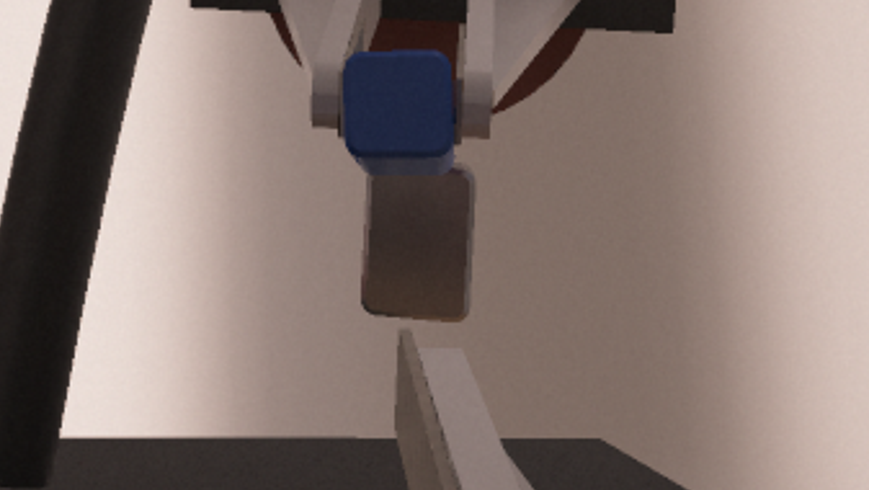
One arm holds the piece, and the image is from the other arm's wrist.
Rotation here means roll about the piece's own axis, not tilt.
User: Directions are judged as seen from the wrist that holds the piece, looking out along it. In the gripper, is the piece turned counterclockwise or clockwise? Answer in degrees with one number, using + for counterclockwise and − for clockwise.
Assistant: -4.6

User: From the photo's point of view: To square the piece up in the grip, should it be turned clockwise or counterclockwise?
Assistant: clockwise

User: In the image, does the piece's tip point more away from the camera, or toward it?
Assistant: toward
